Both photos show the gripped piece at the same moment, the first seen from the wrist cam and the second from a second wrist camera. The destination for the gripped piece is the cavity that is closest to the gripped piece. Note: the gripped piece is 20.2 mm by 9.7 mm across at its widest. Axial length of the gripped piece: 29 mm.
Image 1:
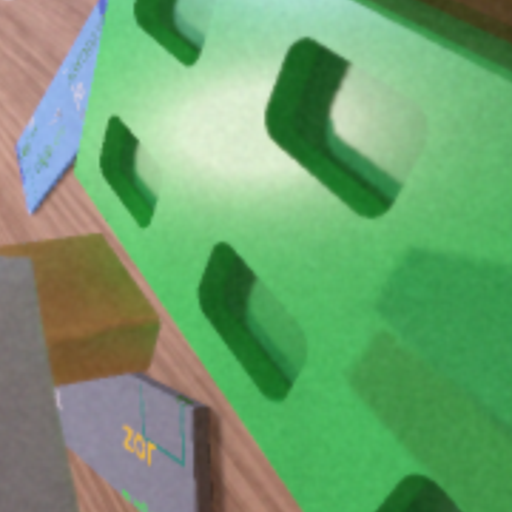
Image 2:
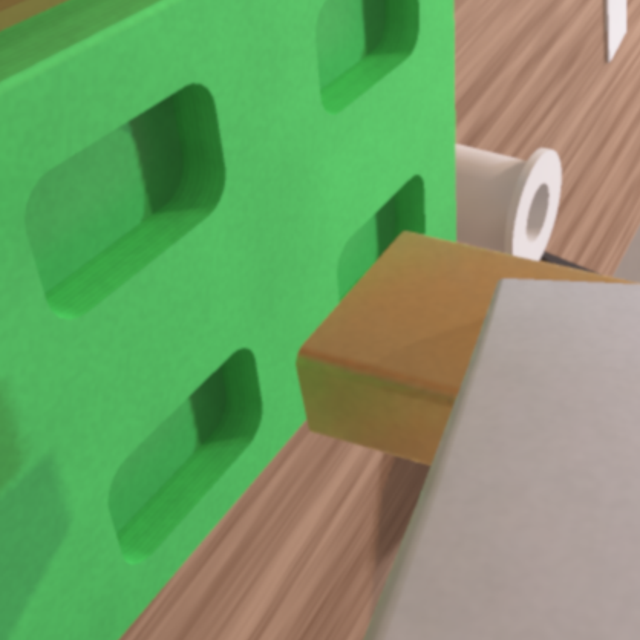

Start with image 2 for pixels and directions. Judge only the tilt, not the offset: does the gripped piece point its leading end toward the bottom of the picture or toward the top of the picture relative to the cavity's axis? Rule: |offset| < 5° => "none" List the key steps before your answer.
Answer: Leading end at (361,327)
10 mm back along its center line: (461,352)
If it were straight, that would be at (461,356)
The difference has a component of 4.0 px toward the top of the picture
At about 11.22 px/mm, that's 4.0 / 11.22 = 0.4 mm
Its back end leans asin(0.4 / 10) = 2° that way, so its leading end points toward the bottom of the picture
=> none
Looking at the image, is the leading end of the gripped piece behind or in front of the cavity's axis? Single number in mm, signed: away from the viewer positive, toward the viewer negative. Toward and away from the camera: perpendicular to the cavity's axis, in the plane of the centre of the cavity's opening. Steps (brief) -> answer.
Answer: Image 2: leading end at (361,327), cavity at (137,196)
Image 1: leading end at (122,298), cavity at (246,318)
Let g be the gap along the axis, d the offset away from image 2's camera, and s the offset downward in image 2
s ≈ 6.0 mm
In image 2 it looks 21.0 mm out along the axis: 0.8 g + 0.6 d - 0.02 s = 21.0
In image 1 it looks -5.0 mm across the axis (down is positive): -1.0 d - 0.01 s = -5.0
Solving: g = 22.7 mm, d = 4.9 mm
=> 4.9
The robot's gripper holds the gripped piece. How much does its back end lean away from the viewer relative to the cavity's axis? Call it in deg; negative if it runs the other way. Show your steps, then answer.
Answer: If it were straight, the gripped piece would be seen about 65° from end-on
It's seen about 64° from end-on
Its back end leans 65 - 64 = 1° toward the viewer, so its leading end points away from the viewer
=> -1
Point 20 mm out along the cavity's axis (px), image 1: (127,334)
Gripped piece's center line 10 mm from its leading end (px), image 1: (53,308)
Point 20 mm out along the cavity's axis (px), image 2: (329,248)
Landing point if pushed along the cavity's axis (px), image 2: (151,265)
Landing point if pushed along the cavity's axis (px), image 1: (264,281)
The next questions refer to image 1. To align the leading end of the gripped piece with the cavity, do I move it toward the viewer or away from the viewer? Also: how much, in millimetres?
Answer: Away, 5.8 mm
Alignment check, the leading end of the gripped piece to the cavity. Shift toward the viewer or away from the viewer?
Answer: Away
